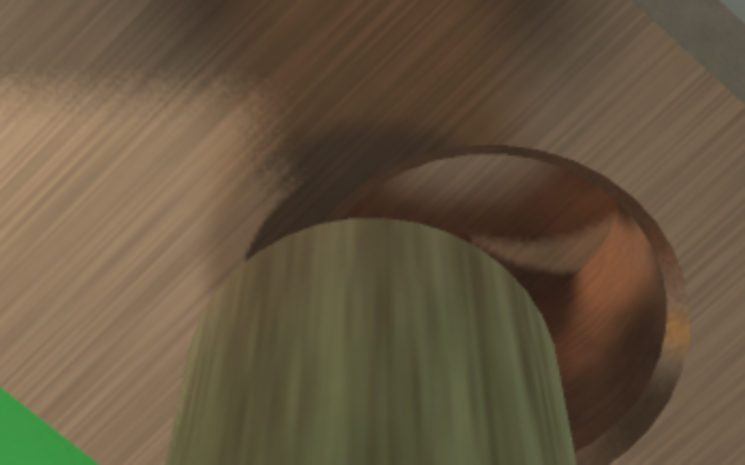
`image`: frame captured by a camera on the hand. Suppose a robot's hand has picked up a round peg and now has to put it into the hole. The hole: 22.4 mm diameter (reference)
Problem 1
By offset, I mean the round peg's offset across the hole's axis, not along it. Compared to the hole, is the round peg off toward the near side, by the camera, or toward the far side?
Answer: Toward the near side, 0.6 mm.

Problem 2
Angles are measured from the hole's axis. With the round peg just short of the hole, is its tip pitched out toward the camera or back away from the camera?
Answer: Back away from the camera

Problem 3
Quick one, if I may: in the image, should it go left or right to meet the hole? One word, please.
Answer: right
